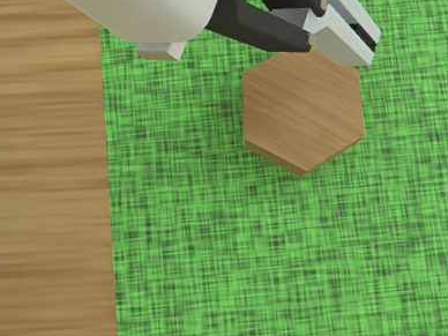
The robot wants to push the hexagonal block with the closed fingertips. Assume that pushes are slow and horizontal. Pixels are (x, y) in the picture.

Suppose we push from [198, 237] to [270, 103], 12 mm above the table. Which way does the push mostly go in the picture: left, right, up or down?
up

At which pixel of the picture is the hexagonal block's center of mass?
[300, 109]

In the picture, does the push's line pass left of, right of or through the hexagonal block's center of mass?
Left of it

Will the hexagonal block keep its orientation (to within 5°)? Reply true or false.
false
